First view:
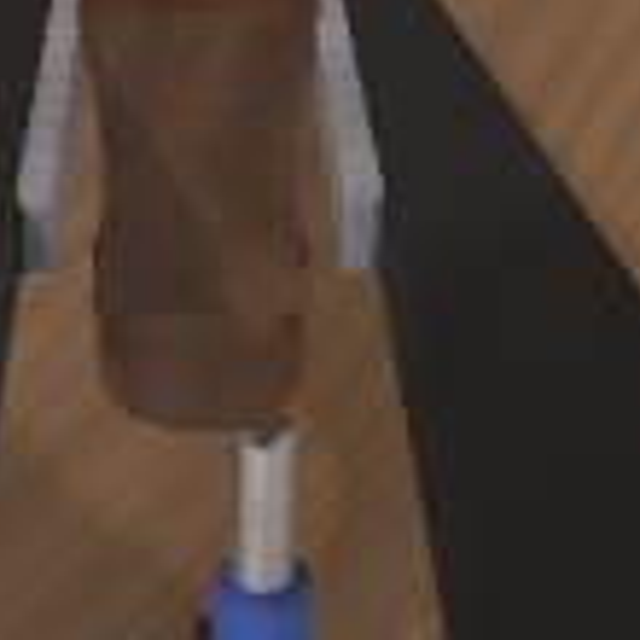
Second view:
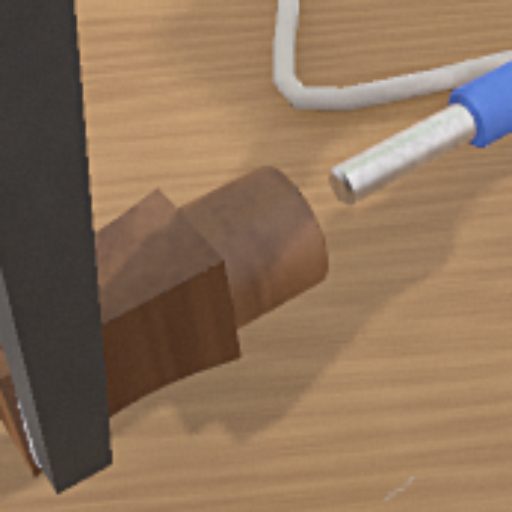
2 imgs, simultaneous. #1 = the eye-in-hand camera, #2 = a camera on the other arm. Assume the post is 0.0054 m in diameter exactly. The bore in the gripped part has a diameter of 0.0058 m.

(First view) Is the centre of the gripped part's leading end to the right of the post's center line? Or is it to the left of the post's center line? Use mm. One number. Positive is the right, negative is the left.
-5.0

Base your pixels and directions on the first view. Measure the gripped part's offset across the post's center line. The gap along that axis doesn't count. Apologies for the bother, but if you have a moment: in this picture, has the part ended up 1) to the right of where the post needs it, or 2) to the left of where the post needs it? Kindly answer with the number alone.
2

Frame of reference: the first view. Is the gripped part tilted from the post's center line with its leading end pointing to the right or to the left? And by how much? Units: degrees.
0°

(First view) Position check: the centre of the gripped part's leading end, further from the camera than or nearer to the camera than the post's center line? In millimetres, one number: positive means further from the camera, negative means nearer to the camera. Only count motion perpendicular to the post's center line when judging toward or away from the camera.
-3.9

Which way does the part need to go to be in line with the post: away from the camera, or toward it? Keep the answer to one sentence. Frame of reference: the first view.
It needs to go away from the camera.
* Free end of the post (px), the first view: [266, 423]
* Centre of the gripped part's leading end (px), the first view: [200, 370]
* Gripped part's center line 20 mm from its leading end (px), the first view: [198, 167]
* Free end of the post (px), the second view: [338, 188]
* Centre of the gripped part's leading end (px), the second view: [292, 223]
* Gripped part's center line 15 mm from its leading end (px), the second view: [178, 283]
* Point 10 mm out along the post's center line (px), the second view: [270, 224]
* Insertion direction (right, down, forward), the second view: [0.79, -0.39, 0.46]
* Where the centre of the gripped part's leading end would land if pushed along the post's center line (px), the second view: [360, 186]
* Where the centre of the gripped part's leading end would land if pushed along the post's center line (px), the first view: [201, 455]
